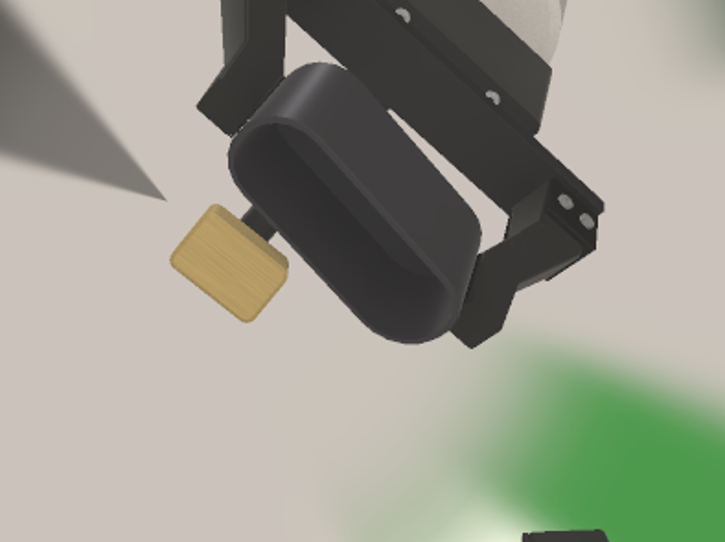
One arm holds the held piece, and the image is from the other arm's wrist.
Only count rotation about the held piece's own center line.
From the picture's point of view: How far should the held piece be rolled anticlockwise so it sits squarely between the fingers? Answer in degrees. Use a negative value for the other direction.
8
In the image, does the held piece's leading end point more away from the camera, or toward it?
Toward
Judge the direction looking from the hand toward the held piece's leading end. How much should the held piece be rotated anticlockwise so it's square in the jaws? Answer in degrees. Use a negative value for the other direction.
-8
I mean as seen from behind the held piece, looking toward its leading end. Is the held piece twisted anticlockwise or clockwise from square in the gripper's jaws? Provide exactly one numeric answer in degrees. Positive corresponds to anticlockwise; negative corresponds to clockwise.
8
